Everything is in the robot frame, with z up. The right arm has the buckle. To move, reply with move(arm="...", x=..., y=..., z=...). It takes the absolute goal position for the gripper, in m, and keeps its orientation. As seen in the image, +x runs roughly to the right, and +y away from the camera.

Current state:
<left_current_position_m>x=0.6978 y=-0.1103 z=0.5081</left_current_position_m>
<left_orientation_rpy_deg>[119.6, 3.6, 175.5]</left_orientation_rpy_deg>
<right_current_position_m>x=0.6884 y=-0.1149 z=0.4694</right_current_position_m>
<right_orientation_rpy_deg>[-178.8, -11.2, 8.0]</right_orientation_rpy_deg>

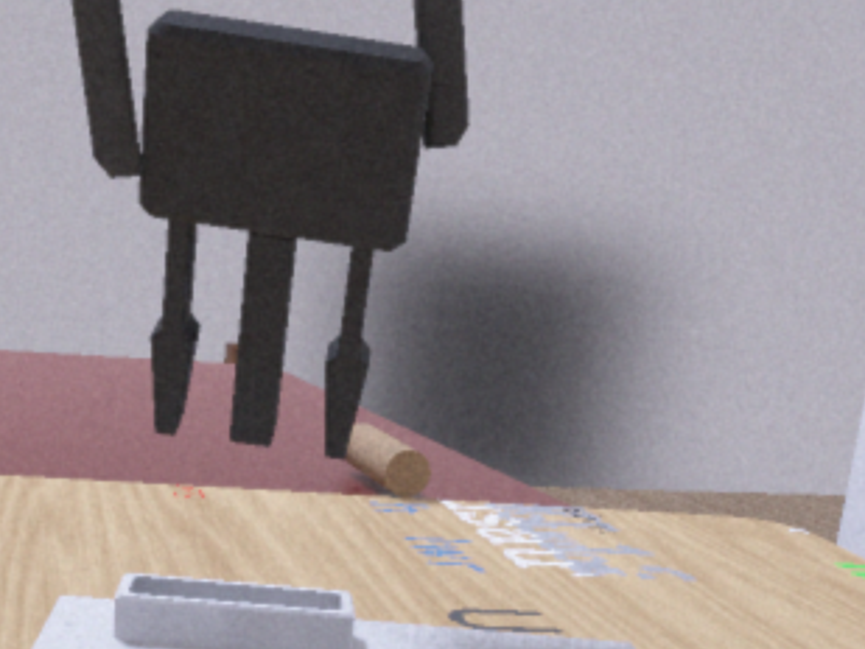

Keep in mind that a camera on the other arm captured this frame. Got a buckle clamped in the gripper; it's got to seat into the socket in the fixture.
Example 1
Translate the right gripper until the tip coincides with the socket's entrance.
move(arm="right", x=0.6881, y=-0.1169, z=0.4513)

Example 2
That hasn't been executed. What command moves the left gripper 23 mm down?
move(arm="left", x=0.6978, y=-0.1103, z=0.4851)
